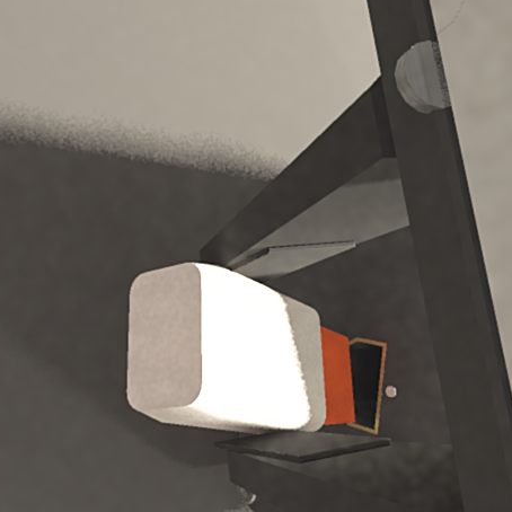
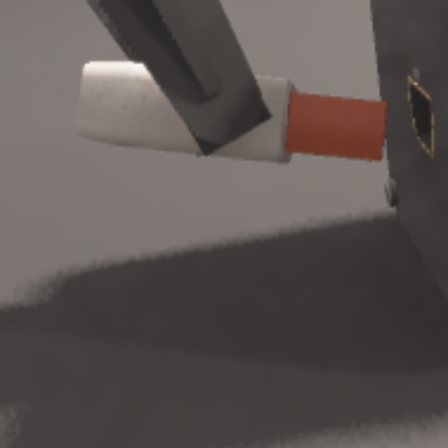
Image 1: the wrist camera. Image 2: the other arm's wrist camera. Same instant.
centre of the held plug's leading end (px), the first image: [328, 381]
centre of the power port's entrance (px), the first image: [357, 382]
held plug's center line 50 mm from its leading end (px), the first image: [166, 336]
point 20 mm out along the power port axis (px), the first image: [288, 388]
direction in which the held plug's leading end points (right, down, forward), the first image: [0.56, 0.28, 0.78]
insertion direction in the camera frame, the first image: [0.75, 0.08, 0.66]
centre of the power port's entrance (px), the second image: [421, 117]
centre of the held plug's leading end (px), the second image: [384, 133]
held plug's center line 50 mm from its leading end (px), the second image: [97, 103]
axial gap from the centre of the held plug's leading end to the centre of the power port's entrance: 6.7 mm
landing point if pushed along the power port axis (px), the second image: [422, 127]
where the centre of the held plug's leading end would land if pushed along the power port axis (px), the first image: [350, 380]
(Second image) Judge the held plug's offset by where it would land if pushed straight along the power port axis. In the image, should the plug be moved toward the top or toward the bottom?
Top
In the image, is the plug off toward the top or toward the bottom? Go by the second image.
Bottom
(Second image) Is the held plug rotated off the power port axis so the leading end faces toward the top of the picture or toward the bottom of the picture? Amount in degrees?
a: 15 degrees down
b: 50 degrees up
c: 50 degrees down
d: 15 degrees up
a
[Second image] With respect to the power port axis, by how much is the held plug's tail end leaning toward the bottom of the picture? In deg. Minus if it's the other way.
-15
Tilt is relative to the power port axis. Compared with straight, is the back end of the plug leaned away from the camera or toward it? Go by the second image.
Away from the camera
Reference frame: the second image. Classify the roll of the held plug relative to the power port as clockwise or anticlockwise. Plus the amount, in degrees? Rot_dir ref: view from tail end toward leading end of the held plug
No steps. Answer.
anticlockwise, 18 degrees
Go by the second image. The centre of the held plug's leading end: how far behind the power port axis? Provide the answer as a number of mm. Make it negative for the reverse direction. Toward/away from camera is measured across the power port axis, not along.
+0.6
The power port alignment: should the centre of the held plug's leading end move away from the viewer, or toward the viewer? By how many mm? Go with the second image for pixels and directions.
toward, 0.6 mm
